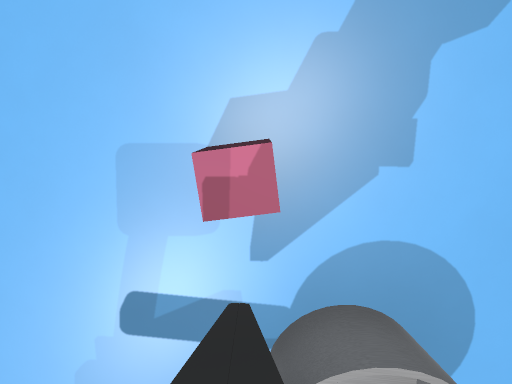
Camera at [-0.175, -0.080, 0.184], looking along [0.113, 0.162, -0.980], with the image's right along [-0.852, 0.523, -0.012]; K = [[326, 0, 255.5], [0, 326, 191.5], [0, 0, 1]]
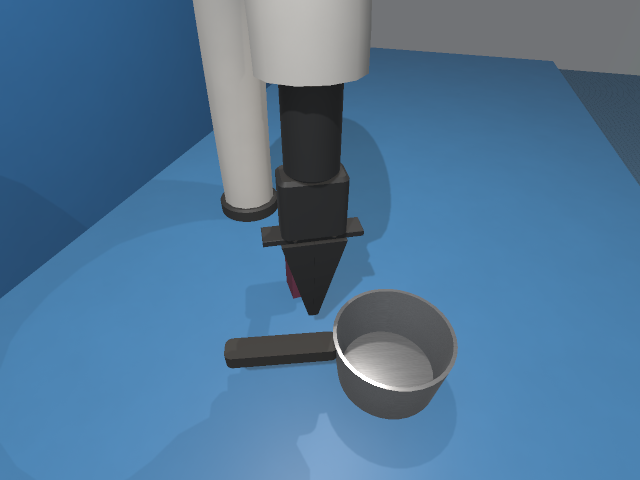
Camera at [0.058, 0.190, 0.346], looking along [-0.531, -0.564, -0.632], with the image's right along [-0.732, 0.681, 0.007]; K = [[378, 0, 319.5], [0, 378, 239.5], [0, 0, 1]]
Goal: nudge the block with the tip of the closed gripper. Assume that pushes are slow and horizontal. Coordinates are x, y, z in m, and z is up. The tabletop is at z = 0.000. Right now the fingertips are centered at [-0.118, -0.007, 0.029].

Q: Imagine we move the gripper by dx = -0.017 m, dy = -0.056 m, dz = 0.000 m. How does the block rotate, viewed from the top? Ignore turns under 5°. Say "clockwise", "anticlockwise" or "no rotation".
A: clockwise

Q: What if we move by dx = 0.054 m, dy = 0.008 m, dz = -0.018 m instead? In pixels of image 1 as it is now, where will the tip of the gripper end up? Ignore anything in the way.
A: [172, 344]

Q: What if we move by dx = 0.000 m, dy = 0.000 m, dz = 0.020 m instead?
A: [236, 332]

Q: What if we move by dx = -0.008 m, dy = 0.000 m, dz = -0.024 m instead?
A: [253, 279]

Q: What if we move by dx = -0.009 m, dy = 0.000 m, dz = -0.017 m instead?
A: [254, 284]
